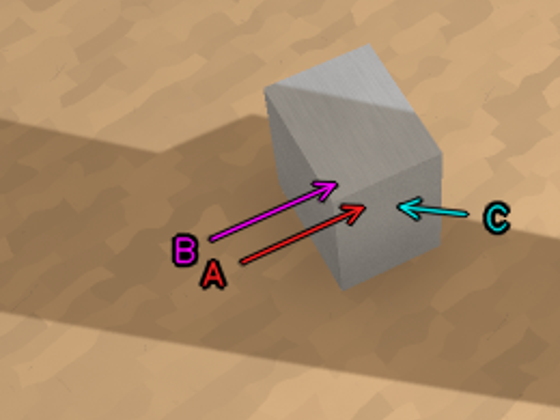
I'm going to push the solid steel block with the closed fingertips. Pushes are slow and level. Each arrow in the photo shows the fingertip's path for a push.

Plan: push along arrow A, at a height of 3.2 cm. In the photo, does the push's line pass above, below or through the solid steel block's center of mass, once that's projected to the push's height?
Below it

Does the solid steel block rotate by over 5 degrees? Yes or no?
Yes
